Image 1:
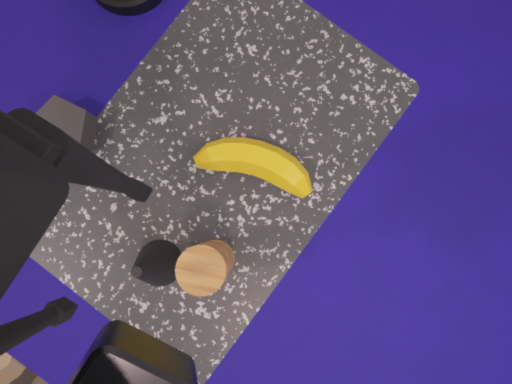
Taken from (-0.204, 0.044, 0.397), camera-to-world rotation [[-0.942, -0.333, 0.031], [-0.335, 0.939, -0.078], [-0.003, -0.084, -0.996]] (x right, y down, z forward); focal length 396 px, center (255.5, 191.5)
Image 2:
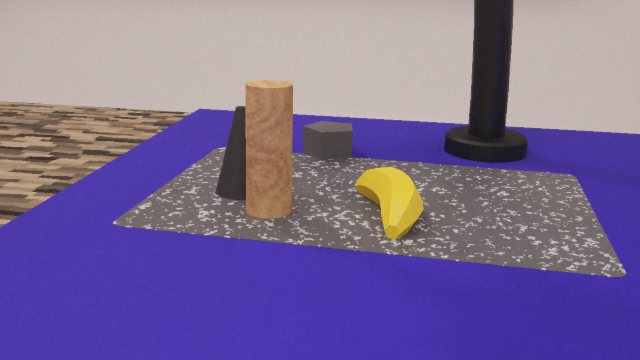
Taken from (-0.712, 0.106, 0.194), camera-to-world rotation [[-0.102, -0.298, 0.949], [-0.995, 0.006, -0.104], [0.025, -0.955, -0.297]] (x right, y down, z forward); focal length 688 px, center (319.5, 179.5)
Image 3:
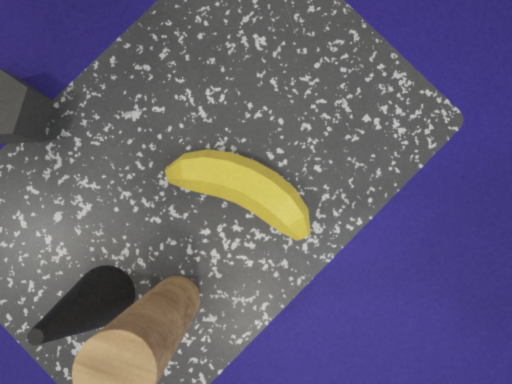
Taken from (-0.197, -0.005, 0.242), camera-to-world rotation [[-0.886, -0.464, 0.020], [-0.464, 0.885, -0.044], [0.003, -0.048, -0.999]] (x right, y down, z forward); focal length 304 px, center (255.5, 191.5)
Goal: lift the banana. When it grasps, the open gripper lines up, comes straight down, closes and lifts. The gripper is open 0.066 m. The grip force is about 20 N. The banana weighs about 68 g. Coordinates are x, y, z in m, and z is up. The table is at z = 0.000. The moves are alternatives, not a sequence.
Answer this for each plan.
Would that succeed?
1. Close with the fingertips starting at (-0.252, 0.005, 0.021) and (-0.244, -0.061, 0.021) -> No
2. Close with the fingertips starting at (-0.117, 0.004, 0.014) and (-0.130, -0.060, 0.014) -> No
